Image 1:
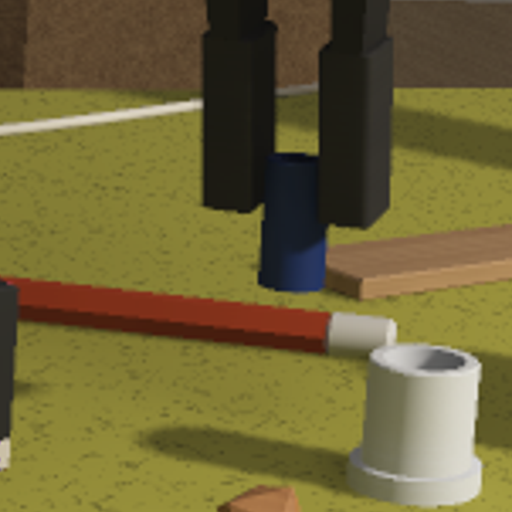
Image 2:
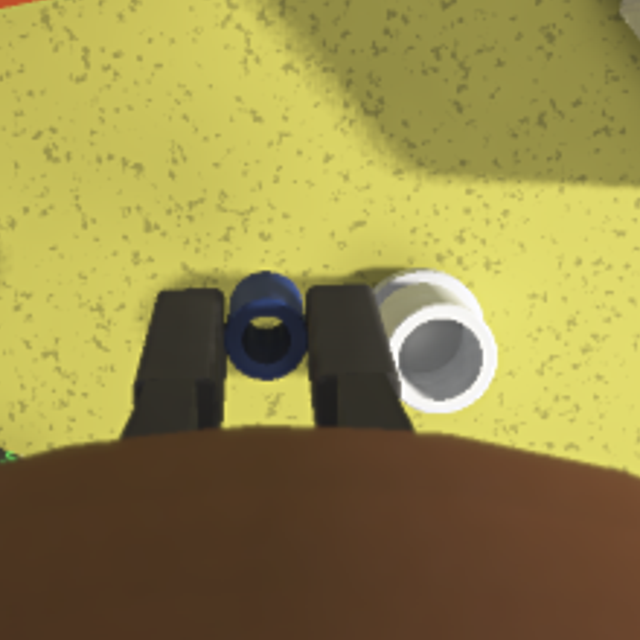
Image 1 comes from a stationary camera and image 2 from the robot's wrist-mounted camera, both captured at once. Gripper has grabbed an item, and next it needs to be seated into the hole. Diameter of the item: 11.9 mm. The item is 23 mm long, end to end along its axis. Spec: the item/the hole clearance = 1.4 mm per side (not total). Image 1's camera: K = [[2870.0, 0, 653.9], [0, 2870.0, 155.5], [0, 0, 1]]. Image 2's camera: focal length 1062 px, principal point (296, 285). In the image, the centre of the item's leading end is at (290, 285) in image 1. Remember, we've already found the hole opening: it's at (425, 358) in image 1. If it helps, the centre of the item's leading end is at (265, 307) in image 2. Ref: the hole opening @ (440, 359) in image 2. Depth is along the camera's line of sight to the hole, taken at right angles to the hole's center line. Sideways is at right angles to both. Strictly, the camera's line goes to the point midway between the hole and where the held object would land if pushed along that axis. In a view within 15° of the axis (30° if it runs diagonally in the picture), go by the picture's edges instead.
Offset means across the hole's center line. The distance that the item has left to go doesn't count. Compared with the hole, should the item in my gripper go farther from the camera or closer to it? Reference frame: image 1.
It should go closer to the camera.
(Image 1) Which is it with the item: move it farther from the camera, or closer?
Move it closer to the camera, 20 mm.
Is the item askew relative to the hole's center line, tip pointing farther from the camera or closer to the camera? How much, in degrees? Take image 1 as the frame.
closer, 1°
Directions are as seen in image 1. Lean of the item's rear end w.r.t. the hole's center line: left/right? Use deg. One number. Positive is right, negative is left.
-1
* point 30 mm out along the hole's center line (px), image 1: (440, 191)
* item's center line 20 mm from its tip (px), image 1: (298, 175)
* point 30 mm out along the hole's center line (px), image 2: (478, 416)
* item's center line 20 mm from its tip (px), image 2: (266, 335)
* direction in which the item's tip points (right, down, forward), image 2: [-0.03, -0.18, 0.98]
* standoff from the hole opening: 6 mm
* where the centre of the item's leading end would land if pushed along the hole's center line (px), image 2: (265, 299)
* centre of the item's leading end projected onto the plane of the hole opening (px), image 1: (288, 318)
